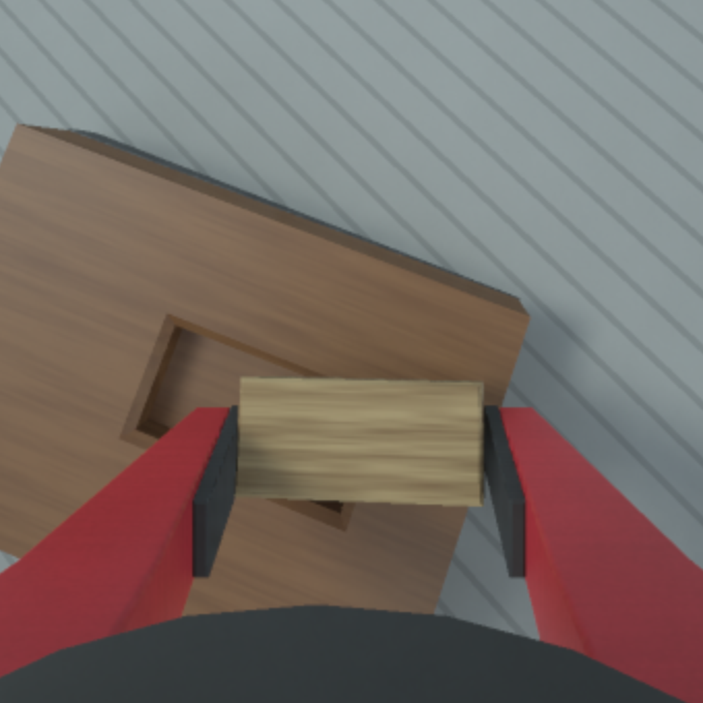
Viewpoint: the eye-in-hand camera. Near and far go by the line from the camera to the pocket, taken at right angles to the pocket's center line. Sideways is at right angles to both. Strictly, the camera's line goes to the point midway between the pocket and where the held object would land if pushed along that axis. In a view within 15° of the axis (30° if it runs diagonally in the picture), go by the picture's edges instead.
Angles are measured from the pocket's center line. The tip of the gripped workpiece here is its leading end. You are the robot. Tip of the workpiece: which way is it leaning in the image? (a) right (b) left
a
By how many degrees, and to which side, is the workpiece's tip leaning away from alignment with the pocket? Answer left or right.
8.2 degrees, right
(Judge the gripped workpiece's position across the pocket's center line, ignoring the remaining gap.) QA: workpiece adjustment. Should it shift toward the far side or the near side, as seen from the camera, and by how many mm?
Far side, 11.7 mm
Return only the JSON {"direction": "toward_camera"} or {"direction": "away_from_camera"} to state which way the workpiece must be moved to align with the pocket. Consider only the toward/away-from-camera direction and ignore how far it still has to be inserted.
{"direction": "away_from_camera"}
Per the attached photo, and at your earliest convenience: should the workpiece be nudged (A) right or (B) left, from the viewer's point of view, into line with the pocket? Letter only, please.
B
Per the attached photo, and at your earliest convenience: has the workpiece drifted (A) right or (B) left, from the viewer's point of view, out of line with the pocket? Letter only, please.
A
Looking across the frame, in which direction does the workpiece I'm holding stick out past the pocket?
To the right.
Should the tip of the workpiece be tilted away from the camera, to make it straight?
No
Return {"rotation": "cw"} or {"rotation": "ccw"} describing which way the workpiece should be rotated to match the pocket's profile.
{"rotation": "cw"}
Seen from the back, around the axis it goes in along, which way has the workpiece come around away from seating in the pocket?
Counterclockwise
